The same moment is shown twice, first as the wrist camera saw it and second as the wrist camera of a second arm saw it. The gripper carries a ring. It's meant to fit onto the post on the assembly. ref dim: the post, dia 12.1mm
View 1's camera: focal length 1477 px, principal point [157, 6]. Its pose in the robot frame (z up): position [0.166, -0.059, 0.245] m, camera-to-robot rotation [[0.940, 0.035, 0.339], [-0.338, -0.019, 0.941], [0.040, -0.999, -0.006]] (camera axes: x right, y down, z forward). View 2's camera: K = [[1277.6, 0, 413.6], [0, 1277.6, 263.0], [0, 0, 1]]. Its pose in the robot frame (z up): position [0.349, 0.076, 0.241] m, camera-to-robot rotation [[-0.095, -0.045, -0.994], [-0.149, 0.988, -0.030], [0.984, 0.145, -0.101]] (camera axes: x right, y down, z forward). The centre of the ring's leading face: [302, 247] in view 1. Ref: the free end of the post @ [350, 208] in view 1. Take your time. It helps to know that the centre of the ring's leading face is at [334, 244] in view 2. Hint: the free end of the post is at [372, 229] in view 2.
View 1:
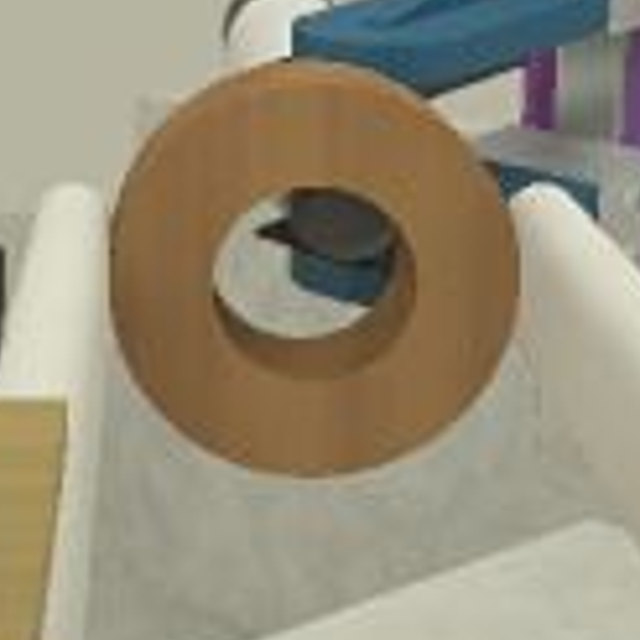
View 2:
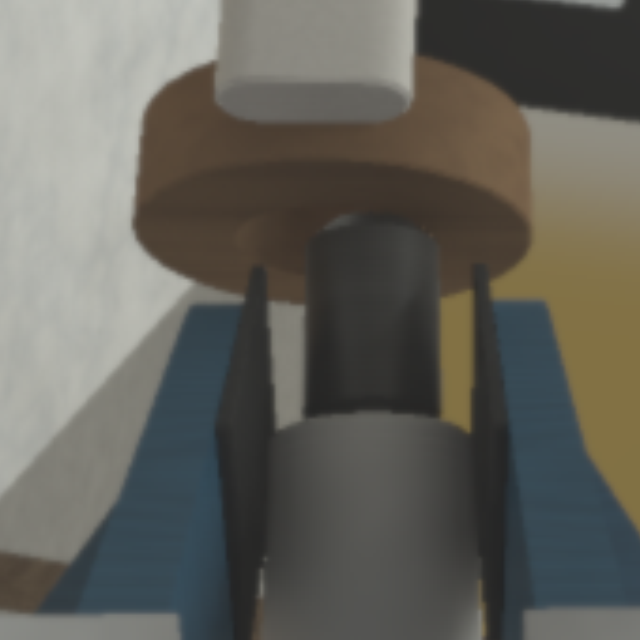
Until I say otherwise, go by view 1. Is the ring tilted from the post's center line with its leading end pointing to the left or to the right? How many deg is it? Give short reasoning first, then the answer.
Leading end at [302, 247]
10 mm back along its center line: [314, 283]
If it were straight, that would be at [312, 285]
The difference has a component of 2.3 px to the right
At about 10.96 px/mm, that's 2.3 / 10.96 = 0.2 mm
Its tail end leans asin(0.2 / 10) = 1° that way, so its leading end points to the left
So: Left, 1°
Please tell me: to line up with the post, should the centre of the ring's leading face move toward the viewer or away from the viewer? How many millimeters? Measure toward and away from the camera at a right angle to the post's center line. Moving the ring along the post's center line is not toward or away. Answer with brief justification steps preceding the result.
View 1: leading end at [302, 247], post at [350, 208]
View 2: leading end at [334, 244], post at [372, 229]
Let g be the gap along the axis, d the offset away from view 1's camera, and s the offset to the right in view 1
s ≈ -5.7 mm
In view 1 it looks 1.8 mm out along the axis: 0.34 g + 0.94 d + 0.05 s = 1.8
In view 2 it looks -1.4 mm out along the axis: 0.92 g + 0.12 d + 0.38 s = -1.4
Solving: g = 0.6 mm, d = 2.0 mm
So: Toward, 2.0 mm
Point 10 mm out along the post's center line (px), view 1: [364, 244]
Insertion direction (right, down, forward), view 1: [0.00, -0.19, 0.98]
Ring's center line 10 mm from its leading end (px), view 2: [337, 148]
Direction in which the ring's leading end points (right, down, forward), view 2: [-0.01, 0.93, -0.36]
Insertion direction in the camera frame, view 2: [0.01, 0.93, -0.37]
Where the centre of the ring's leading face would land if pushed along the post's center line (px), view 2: [334, 250]
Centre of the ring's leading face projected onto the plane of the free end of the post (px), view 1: [301, 245]
